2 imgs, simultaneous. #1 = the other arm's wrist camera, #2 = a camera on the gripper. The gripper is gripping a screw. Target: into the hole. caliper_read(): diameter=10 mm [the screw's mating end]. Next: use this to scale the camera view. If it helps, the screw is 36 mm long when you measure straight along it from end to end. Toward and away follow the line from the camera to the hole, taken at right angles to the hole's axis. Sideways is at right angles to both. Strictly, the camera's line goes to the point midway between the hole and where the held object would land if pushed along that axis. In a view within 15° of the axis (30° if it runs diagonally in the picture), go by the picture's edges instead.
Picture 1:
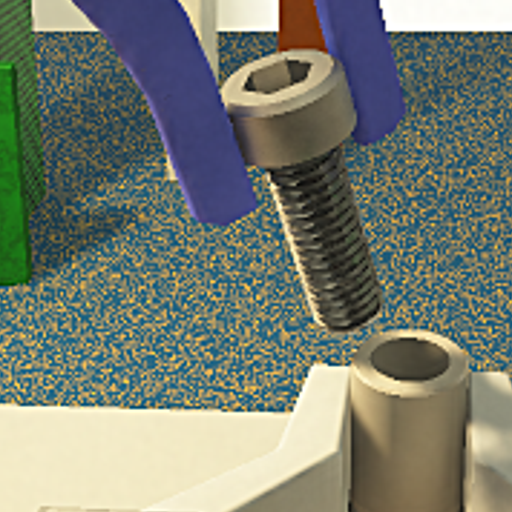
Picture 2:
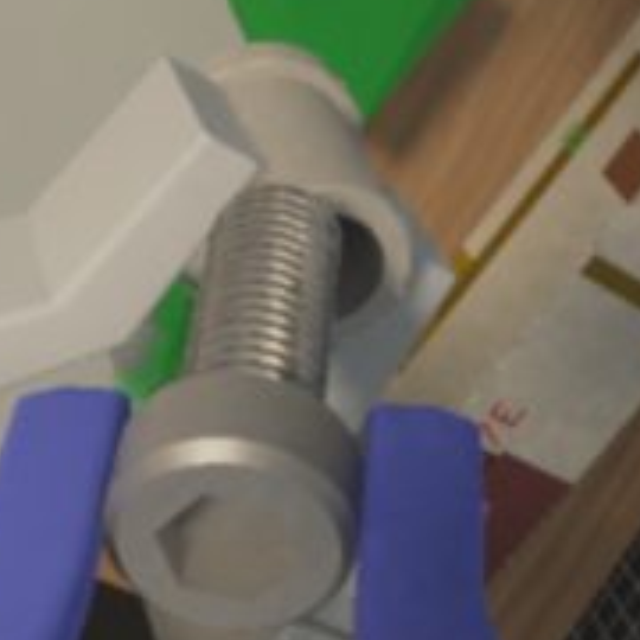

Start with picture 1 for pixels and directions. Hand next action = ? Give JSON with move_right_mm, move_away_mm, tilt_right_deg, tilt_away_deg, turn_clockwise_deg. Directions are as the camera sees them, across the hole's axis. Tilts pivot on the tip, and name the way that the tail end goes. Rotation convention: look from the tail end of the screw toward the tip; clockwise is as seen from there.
{"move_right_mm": 8.1, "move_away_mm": -2.9, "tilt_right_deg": 13, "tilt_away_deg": 11, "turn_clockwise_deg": 0}

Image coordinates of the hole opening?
(410, 358)

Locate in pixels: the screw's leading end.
(350, 310)

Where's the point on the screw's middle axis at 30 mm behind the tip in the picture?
(291, 121)

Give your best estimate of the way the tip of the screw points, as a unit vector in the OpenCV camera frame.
[0.22, 0.87, 0.44]

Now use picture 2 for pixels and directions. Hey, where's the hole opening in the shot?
(321, 270)

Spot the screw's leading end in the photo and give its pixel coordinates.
(276, 235)

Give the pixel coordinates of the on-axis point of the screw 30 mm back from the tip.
(238, 484)

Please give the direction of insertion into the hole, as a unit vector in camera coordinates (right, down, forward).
[-0.25, -0.34, 0.91]

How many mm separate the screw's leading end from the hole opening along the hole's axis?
5.3 mm

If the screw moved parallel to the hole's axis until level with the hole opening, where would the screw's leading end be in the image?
(261, 201)

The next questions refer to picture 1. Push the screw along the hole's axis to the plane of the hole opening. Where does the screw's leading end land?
(349, 345)

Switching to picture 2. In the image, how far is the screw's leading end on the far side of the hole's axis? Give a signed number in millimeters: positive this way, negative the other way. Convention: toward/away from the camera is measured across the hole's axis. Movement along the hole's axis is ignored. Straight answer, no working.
-8.4

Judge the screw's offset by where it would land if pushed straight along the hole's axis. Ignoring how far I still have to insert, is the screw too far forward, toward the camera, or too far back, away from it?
It's too far forward.
